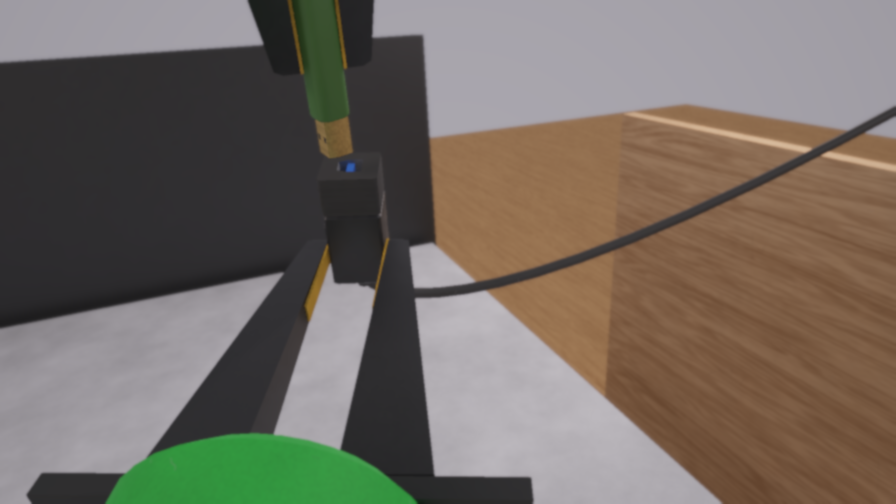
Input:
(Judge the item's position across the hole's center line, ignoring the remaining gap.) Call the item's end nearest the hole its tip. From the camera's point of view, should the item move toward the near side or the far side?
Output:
Toward the far side.
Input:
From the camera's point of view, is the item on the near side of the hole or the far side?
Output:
The near side.
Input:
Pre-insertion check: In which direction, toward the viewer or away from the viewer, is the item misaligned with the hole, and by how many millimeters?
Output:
Toward the viewer, 5.4 mm
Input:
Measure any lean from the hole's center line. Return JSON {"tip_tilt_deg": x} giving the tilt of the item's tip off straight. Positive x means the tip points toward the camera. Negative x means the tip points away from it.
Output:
{"tip_tilt_deg": -1.8}
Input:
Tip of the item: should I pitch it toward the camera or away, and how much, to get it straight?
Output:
Toward, 1.8°
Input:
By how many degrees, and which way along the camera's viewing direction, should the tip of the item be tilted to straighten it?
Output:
1.8° toward the camera
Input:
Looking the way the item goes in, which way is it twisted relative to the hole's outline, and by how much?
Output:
Counterclockwise, 35.7°
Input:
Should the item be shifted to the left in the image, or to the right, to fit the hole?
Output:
It should be shifted to the right.
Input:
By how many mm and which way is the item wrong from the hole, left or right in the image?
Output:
3.8 mm left
